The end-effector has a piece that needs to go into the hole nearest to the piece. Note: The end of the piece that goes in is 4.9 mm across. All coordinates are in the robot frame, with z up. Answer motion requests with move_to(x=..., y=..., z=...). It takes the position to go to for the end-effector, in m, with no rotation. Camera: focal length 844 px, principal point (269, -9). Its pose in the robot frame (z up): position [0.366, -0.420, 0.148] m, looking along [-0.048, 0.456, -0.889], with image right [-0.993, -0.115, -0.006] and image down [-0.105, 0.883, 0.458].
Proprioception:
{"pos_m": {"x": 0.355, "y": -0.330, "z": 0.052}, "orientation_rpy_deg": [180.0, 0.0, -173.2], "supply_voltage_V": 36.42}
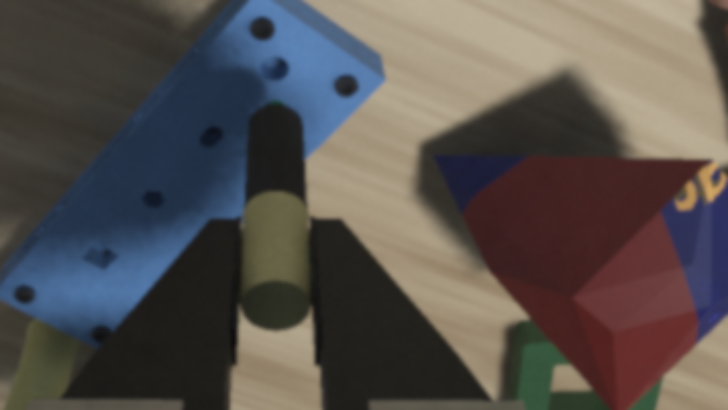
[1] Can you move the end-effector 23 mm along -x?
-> move_to(x=0.332, y=-0.330, z=0.052)
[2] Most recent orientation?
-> [180.0, 0.0, -173.2]
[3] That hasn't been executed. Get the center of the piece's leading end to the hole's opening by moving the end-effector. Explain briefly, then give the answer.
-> Now at {"x": 0.355, "y": -0.330, "z": 0.052}
Move by {"x": 0.001, "y": -0.003, "z": -0.010}
x: 0.355 + 0.001 = 0.356
y: -0.330 - 0.003 = -0.333
z: 0.052 - 0.010 = 0.042
Answer: move_to(x=0.356, y=-0.333, z=0.042)
